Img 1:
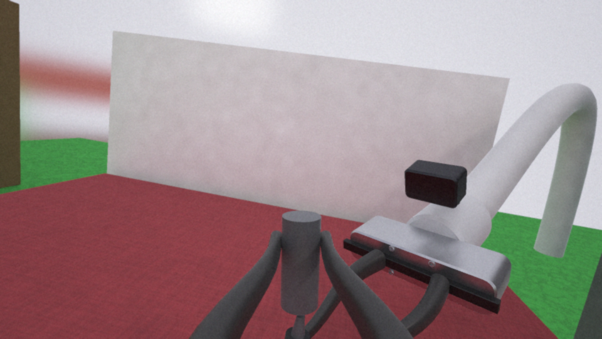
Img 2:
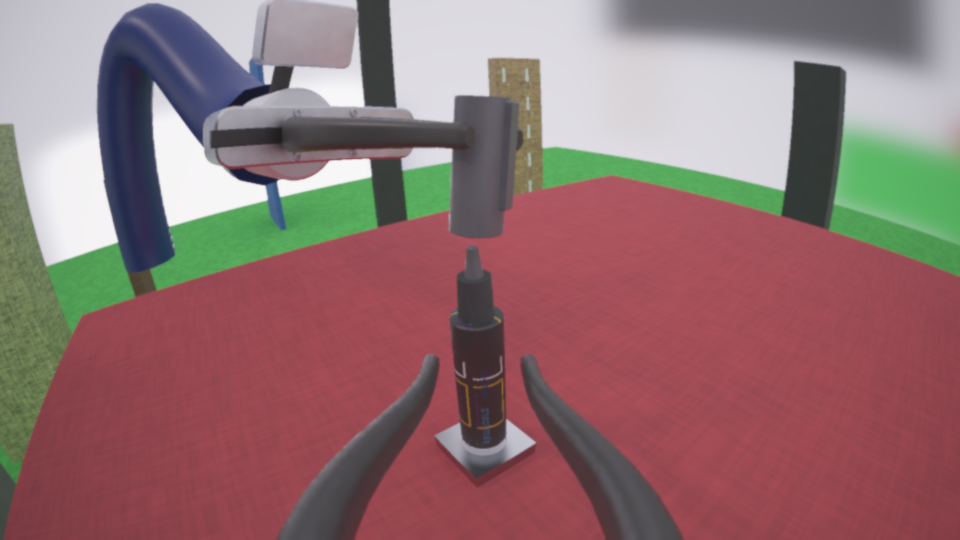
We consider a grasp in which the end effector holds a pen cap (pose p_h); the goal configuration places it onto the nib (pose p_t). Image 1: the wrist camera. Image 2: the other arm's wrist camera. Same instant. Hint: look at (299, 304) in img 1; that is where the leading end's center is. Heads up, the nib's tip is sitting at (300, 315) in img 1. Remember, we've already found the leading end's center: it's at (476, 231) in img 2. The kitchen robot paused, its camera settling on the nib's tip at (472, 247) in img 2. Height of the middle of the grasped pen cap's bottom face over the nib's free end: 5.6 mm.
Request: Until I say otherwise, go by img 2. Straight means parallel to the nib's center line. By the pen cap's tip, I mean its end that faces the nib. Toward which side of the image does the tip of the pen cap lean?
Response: Left
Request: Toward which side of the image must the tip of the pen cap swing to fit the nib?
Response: Right
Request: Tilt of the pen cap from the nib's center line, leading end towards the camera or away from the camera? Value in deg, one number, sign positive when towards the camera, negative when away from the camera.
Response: +4
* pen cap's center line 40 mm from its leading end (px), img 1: (301, 227)
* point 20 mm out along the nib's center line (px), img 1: (306, 279)
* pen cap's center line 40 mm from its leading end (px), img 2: (482, 113)
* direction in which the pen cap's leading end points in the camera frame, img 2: [-0.05, 0.94, 0.34]
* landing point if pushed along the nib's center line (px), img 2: (476, 246)
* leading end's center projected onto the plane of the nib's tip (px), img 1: (297, 314)
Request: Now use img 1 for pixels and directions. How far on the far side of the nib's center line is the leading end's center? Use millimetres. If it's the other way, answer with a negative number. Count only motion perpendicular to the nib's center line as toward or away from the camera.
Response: +1
